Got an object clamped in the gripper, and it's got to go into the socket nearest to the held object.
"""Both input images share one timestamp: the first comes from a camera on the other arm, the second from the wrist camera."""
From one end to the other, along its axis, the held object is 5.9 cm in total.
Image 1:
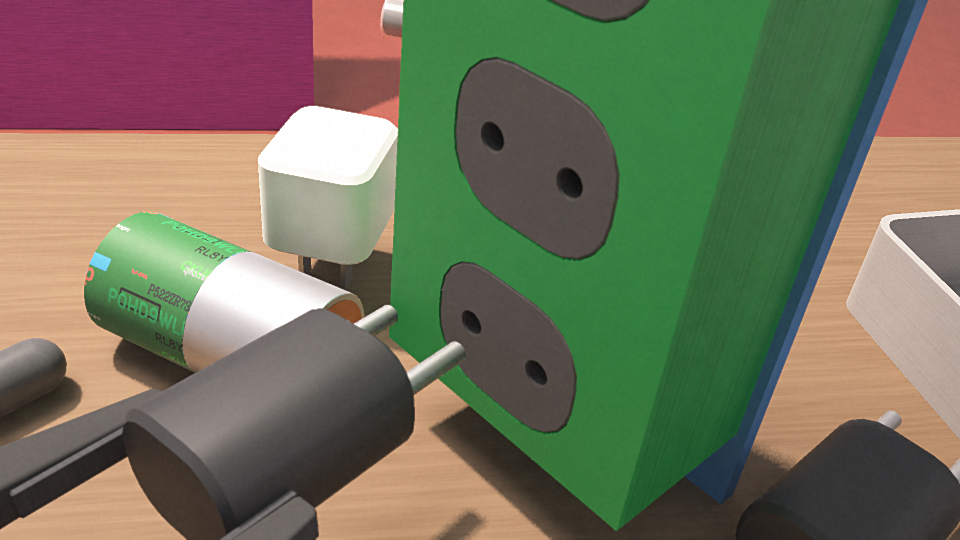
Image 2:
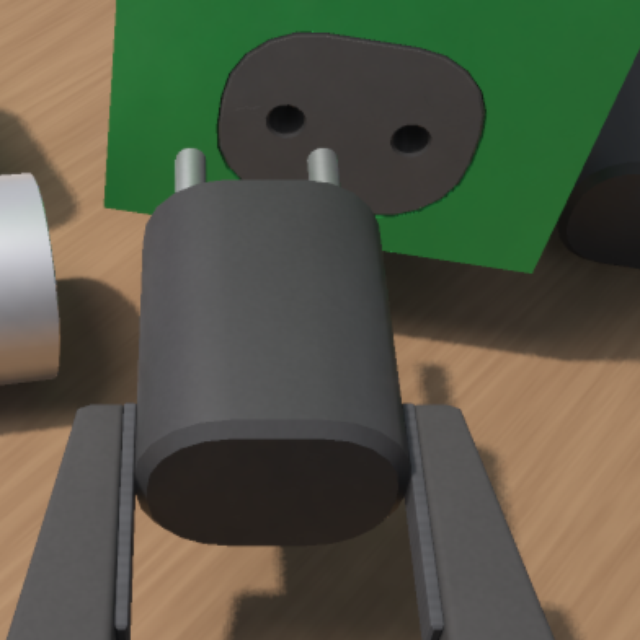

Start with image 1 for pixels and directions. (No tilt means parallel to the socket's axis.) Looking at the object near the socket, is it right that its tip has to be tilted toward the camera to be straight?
Yes

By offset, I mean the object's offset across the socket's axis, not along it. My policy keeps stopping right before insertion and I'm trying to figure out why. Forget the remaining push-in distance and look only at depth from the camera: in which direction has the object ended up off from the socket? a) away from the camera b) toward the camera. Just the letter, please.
a

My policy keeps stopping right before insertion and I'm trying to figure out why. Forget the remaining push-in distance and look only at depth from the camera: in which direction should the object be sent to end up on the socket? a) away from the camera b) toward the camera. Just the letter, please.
b

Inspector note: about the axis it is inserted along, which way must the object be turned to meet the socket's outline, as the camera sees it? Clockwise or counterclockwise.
clockwise

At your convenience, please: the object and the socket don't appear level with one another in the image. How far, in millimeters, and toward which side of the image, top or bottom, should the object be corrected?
Toward the bottom, 10.5 mm

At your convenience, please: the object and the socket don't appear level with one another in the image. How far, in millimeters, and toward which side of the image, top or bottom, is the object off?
Toward the top, 10.5 mm

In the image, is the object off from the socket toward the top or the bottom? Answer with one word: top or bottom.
top

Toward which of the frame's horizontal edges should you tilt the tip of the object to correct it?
Toward the bottom edge

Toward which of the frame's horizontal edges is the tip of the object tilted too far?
Toward the top edge
